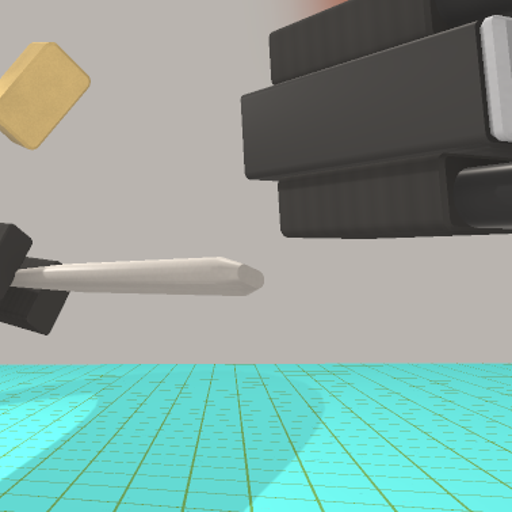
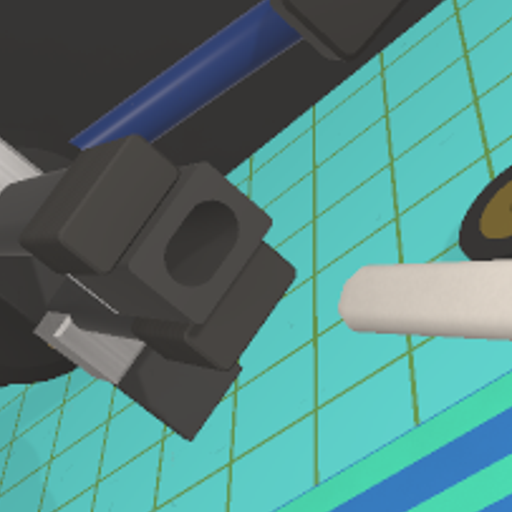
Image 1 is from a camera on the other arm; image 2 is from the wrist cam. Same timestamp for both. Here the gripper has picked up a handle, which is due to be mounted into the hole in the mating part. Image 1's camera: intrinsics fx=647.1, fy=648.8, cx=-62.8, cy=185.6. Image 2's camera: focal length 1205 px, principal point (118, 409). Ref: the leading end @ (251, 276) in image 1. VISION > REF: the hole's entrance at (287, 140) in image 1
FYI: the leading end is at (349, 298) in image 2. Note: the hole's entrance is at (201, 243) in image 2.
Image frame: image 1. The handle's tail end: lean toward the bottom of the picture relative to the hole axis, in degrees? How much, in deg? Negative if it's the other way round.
+1
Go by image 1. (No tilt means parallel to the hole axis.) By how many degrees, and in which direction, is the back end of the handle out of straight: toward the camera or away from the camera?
3°, toward the camera
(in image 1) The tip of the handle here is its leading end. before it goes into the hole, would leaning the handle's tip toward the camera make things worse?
no
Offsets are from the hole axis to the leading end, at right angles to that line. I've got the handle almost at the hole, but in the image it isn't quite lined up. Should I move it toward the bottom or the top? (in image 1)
top
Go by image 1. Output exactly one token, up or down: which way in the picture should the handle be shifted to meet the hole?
up
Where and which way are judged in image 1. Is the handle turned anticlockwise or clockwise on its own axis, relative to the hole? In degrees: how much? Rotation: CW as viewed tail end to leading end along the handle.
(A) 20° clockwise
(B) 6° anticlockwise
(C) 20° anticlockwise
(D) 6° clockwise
C
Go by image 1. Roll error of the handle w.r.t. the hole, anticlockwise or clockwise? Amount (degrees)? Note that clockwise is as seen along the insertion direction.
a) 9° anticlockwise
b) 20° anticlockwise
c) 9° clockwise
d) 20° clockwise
b
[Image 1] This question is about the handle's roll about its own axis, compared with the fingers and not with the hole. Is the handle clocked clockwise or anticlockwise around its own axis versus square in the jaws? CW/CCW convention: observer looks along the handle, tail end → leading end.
Clockwise
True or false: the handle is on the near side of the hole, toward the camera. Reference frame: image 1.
True
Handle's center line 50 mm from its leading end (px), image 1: (80, 278)
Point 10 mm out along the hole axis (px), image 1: (243, 149)
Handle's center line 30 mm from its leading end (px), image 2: (475, 299)
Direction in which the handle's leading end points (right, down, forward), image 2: [-0.36, -0.09, 0.93]
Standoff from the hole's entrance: 2.2 mm
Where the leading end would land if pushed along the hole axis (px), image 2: (342, 298)
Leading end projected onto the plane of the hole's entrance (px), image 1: (261, 276)
